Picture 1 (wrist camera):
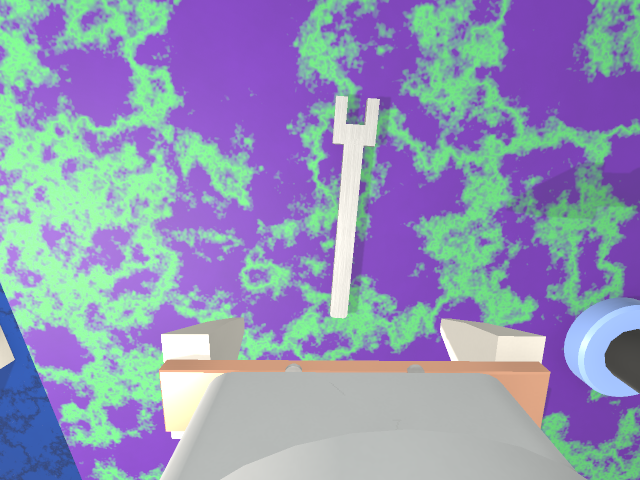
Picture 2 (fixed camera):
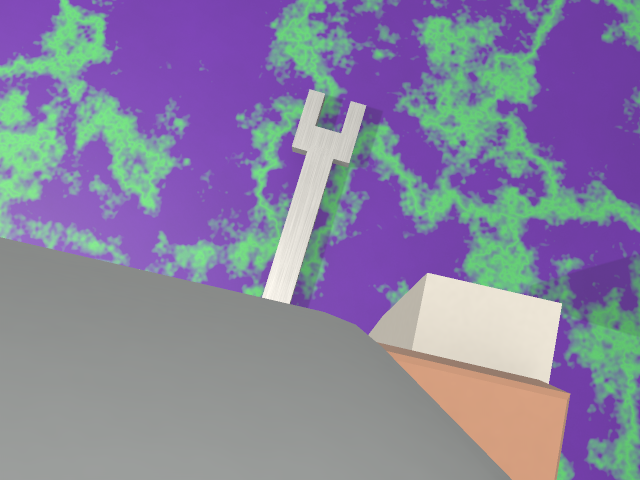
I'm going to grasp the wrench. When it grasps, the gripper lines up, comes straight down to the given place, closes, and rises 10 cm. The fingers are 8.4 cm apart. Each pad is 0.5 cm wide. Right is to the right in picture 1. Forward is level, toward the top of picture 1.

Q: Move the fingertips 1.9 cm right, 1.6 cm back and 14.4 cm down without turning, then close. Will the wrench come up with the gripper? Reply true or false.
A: true
